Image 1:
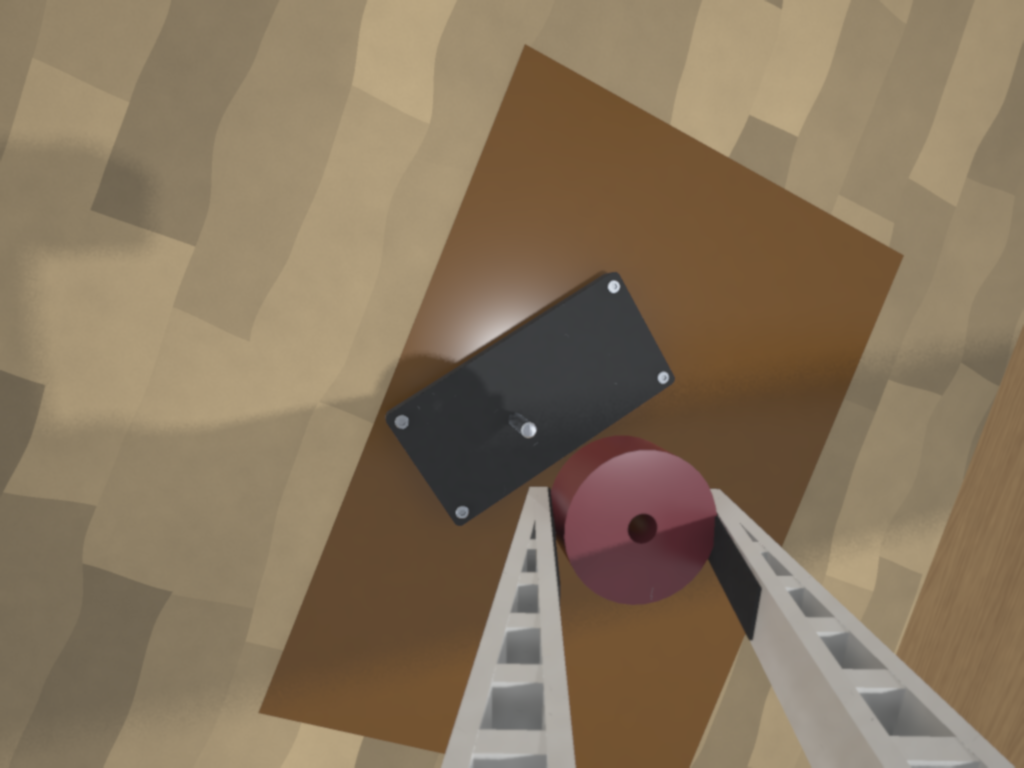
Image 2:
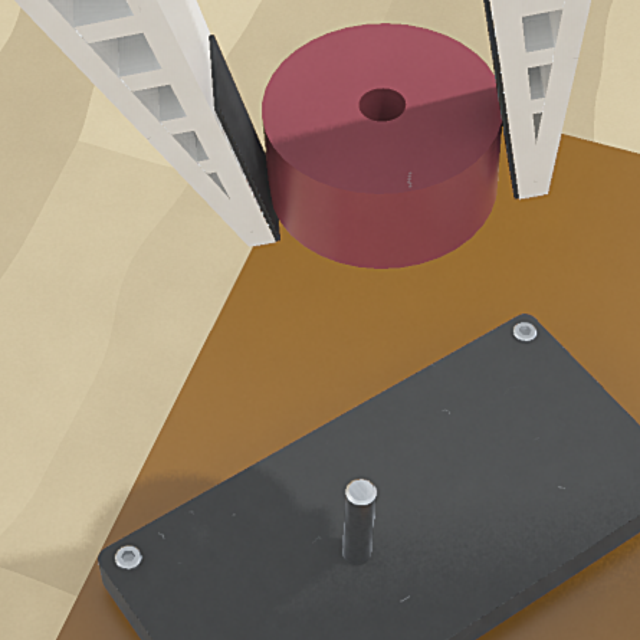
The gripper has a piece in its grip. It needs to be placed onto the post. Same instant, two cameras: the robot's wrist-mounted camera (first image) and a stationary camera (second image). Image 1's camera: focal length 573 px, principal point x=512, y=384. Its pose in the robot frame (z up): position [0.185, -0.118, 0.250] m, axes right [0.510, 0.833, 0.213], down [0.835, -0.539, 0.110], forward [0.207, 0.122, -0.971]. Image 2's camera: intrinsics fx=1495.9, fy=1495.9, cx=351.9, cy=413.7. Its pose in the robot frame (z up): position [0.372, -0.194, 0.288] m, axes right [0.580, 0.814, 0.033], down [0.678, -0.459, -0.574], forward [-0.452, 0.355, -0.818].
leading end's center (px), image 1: x=617, y=504
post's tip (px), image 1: x=529, y=430
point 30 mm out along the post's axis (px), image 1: x=550, y=447
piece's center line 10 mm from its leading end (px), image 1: x=632, y=519
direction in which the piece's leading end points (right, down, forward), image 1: [-0.15, -0.11, 0.98]
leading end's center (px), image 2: x=383, y=182
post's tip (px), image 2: x=361, y=490
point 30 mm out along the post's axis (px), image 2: x=367, y=402
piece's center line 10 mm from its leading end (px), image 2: x=382, y=134
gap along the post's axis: 87.9 mm
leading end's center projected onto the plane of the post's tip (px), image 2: x=360, y=495
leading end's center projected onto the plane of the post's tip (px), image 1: x=528, y=433

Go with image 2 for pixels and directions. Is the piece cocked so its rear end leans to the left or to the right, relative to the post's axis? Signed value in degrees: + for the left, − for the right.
3

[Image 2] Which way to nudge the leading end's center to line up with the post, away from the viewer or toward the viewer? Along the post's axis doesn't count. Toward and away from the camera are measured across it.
away

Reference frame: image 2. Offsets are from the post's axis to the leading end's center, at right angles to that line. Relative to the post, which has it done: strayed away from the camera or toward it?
toward
